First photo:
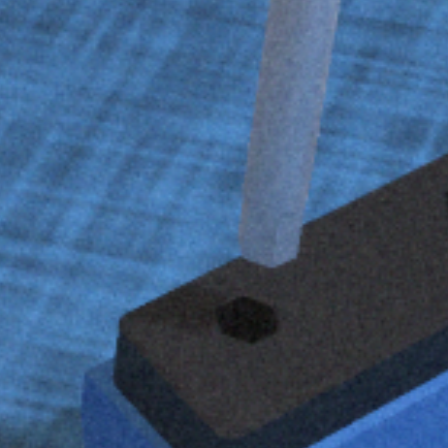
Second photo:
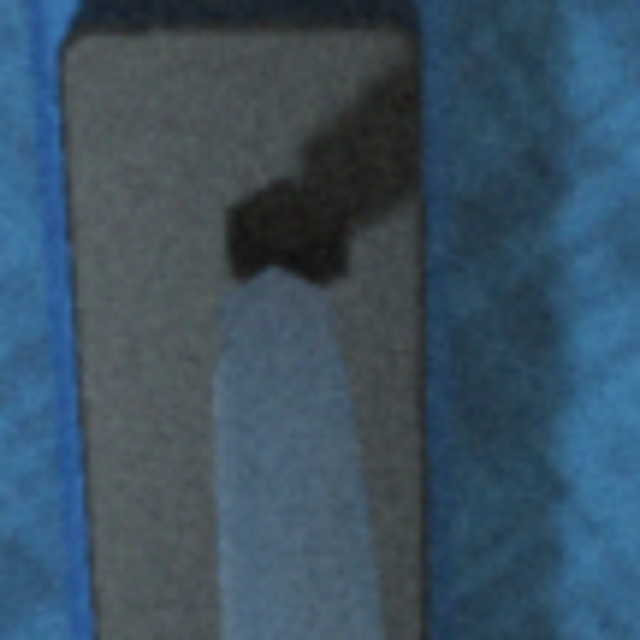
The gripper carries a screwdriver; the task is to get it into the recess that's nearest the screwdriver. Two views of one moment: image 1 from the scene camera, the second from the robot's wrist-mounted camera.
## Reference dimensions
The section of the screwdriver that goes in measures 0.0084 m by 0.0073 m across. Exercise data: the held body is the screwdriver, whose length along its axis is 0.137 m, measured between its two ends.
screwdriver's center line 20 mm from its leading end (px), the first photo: [284, 133]
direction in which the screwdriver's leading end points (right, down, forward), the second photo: [-0.09, -0.44, 0.90]
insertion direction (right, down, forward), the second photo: [-0.02, -0.39, 0.92]
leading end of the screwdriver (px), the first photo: [266, 249]
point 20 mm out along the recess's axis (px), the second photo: [276, 341]
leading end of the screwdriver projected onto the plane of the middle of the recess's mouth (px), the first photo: [255, 315]
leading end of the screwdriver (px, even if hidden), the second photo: [275, 322]
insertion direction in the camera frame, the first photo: [-0.21, 0.60, 0.77]
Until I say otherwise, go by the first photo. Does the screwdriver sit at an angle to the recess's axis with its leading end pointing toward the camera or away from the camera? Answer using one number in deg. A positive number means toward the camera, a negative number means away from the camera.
5
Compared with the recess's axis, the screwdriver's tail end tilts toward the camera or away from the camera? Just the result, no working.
away
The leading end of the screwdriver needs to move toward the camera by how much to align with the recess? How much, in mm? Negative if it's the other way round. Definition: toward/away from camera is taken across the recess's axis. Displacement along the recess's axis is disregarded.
1
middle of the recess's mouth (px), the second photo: [287, 241]
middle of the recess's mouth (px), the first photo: [247, 317]
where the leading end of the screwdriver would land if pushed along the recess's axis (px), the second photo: [283, 256]
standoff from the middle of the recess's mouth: 13 mm
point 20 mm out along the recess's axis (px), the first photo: [264, 216]
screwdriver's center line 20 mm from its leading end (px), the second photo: [287, 454]
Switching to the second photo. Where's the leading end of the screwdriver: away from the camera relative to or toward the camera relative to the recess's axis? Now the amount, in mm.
1 mm away
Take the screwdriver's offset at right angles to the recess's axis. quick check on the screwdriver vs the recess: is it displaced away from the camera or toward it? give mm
away from the camera, 1 mm
